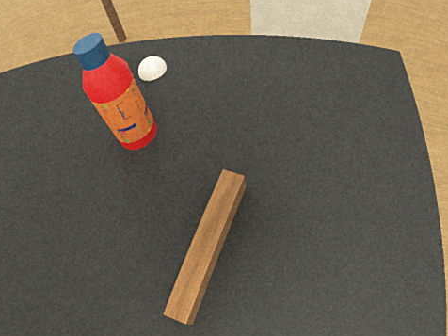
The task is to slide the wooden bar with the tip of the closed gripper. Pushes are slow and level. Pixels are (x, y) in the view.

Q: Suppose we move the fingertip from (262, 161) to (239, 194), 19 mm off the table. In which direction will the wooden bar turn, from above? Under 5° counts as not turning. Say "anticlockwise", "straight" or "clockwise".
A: straight
